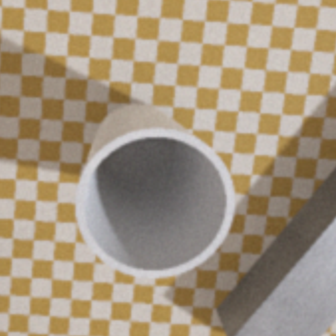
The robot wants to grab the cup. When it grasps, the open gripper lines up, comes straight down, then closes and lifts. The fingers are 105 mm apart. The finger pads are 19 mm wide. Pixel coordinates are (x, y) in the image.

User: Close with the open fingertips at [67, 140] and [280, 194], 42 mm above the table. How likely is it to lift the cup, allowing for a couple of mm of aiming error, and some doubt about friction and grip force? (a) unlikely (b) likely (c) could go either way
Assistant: b
